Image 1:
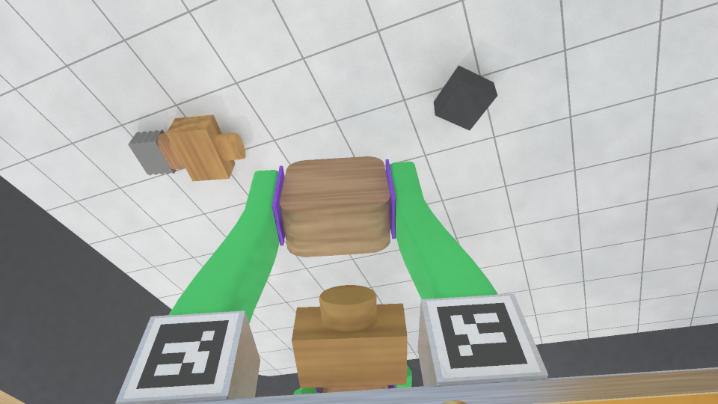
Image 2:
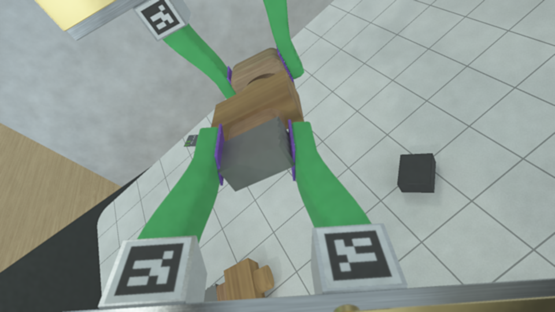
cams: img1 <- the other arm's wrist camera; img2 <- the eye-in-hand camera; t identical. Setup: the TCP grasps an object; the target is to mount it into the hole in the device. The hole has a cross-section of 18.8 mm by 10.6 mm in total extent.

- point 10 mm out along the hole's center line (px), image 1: (344, 263)

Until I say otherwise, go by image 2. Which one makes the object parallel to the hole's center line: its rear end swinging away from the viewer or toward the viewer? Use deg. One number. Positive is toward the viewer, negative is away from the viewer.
-1

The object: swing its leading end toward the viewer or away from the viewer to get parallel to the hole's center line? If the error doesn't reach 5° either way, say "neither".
neither
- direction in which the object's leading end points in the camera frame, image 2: [-0.04, -0.60, 0.80]
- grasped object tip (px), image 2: (257, 88)
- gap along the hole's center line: 16.3 mm
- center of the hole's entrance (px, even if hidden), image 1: (341, 236)
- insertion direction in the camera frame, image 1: [-0.05, -0.84, -0.54]
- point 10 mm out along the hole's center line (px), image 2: (262, 94)
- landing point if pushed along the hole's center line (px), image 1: (343, 250)
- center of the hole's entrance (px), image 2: (262, 85)
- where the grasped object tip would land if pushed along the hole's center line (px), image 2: (257, 73)

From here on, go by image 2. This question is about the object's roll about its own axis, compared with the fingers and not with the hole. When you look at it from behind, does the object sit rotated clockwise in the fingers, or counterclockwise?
counterclockwise

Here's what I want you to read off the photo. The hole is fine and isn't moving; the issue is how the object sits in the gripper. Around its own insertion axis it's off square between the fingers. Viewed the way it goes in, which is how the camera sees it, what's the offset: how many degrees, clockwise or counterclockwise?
25 degrees counterclockwise
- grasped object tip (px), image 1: (347, 294)

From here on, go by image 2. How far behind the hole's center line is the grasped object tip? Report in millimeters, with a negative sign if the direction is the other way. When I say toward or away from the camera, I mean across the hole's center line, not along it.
-6.0

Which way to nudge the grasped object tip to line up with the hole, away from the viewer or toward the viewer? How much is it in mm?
away, 6.0 mm

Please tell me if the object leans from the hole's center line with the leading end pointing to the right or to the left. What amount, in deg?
right, 1°

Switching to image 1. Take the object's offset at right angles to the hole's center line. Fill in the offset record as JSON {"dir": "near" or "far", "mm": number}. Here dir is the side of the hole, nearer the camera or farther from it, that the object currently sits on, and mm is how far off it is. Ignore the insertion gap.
{"dir": "near", "mm": 6.5}
